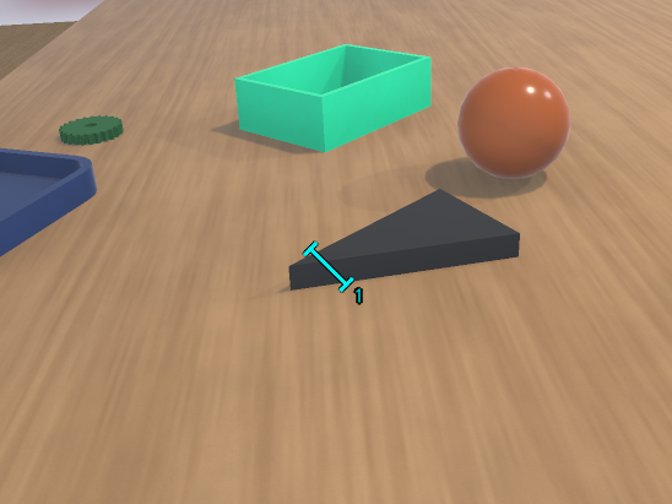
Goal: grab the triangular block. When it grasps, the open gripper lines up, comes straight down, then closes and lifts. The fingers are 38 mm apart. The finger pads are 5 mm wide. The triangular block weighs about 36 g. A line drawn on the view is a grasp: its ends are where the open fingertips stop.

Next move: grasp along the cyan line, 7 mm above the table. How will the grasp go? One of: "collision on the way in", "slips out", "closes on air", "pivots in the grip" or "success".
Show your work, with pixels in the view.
Open fingertips: [310, 248] and [346, 284]
Way in: clear.
The fingers overlap it by 5 mm from their tips.
Width at the pads: 12 mm
Once gripped, the pads press on it about 15° from head-on.
Weight: about 36 g
Center of mass: [419, 238], 50 mm horizontally from the middle of where it's gripped
The pads can hold that.
Answer: success
